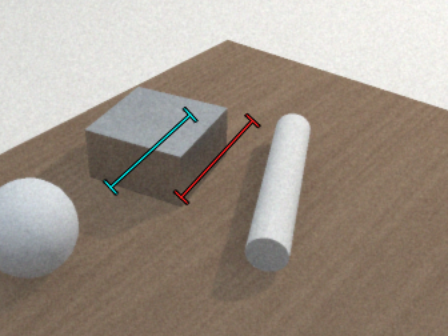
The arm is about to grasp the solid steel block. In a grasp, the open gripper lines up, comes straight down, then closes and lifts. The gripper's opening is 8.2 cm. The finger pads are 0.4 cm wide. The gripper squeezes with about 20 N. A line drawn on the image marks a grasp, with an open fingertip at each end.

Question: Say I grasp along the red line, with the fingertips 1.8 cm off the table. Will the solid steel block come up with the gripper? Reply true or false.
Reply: false
